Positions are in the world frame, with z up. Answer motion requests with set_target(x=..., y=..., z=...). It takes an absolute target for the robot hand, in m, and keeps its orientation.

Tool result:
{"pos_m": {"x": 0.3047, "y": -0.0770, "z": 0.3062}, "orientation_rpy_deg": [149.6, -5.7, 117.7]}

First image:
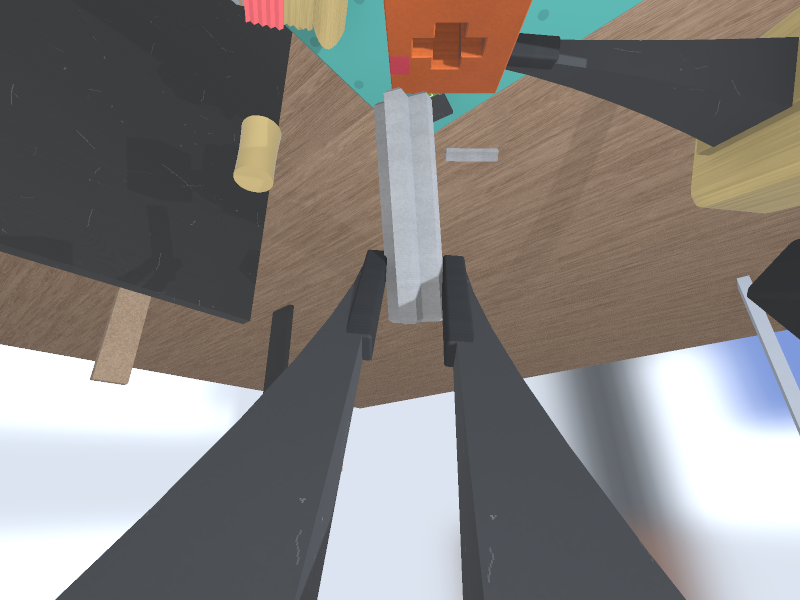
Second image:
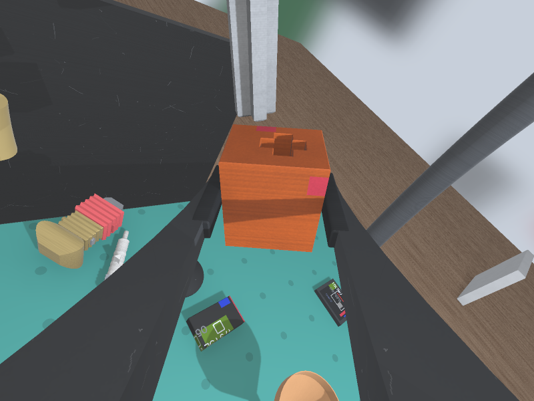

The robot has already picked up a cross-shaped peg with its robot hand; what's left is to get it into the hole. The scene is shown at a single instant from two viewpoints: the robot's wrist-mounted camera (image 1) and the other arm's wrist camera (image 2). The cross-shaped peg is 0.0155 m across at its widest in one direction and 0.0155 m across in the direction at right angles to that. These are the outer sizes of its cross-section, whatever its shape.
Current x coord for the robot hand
0.3047
